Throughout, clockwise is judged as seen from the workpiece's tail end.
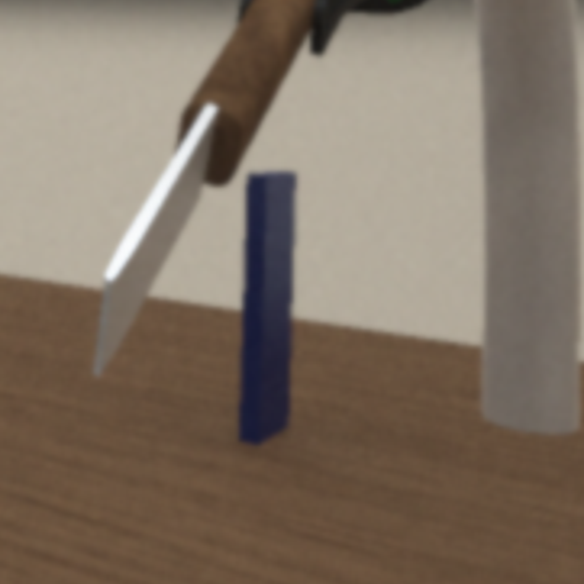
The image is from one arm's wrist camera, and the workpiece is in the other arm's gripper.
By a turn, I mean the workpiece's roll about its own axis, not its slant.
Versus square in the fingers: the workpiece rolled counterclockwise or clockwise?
counterclockwise

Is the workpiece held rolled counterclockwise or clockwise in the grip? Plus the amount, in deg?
9° counterclockwise
